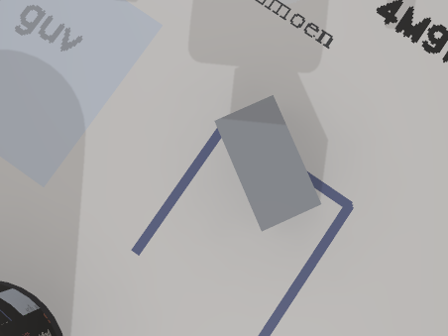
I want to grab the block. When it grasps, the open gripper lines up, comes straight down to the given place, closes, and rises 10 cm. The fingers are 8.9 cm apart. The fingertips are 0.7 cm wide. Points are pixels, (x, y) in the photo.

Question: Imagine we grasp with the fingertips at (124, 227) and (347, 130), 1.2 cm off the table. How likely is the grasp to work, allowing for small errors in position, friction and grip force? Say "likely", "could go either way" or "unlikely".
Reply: likely
